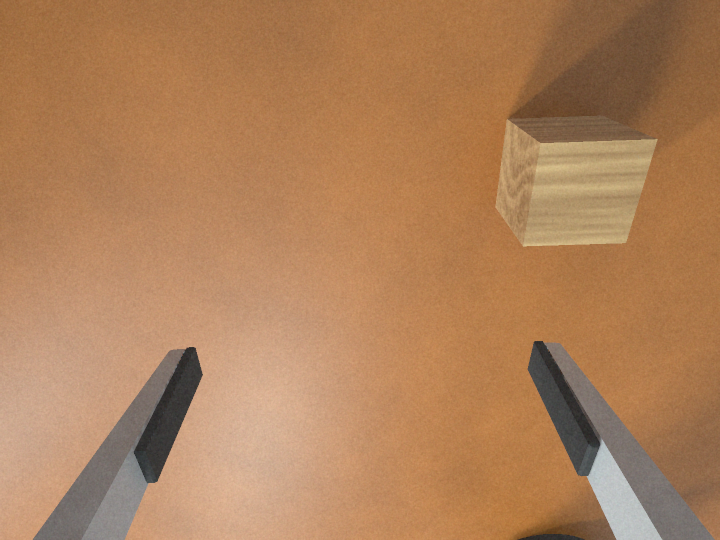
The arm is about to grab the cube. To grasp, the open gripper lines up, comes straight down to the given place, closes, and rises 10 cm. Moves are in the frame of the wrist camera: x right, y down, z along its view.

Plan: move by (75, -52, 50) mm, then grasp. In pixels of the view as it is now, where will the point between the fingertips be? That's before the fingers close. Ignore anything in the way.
(570, 185)

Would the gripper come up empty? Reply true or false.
false

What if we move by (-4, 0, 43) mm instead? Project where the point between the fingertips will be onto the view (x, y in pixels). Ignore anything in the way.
(352, 333)

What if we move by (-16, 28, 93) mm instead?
(327, 377)

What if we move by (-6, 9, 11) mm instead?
(342, 381)

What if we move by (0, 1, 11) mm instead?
(364, 352)
